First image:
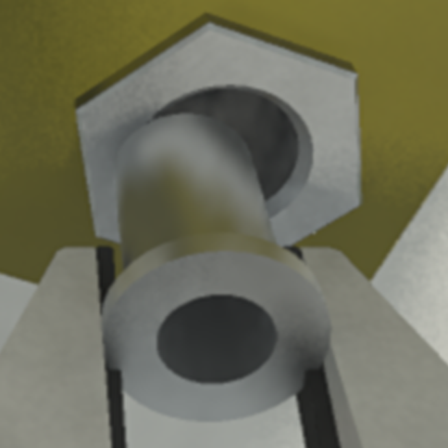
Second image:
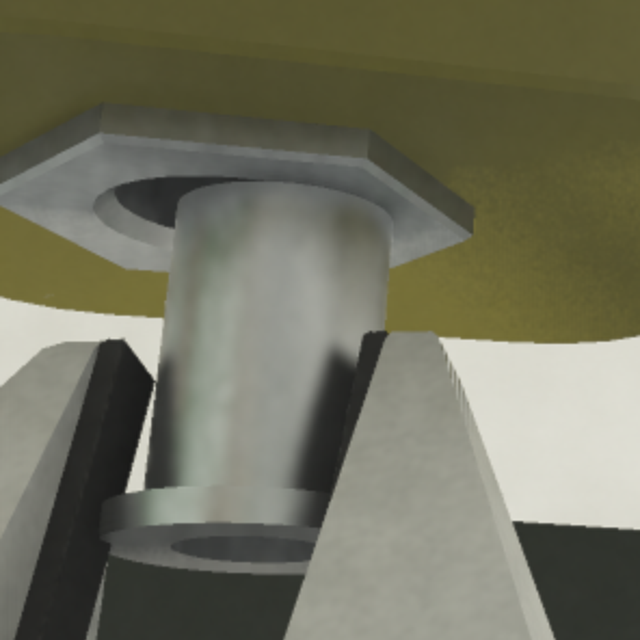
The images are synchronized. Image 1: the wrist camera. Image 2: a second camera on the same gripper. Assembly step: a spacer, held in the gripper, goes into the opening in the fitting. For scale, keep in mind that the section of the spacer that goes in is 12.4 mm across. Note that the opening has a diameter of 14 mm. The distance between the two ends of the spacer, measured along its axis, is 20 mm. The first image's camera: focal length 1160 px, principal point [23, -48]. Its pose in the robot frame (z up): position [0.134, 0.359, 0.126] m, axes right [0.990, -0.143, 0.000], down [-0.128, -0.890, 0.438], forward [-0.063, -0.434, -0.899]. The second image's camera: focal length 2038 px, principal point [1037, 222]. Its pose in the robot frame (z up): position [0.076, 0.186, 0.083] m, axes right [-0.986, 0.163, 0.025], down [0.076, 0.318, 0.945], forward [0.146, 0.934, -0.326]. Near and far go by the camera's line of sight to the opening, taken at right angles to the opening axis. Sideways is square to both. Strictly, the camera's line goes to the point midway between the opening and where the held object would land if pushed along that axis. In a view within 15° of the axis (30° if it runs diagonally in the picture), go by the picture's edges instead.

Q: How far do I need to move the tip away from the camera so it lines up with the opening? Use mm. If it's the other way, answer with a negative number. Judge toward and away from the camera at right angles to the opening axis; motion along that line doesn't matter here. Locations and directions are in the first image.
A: -0.1
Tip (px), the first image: [182, 171]
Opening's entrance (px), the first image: [222, 161]
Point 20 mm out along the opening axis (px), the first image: [264, 324]
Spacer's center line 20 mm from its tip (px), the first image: [215, 336]
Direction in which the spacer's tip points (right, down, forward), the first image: [0.00, -0.44, 0.90]
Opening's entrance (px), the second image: [236, 221]
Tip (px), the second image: [287, 216]
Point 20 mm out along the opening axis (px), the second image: [200, 546]
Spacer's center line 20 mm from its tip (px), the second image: [253, 543]
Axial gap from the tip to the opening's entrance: 0.2 mm
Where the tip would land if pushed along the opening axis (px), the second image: [287, 214]
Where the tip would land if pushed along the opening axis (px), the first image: [182, 170]
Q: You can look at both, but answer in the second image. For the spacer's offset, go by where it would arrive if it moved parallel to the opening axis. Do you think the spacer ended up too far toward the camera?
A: Yes
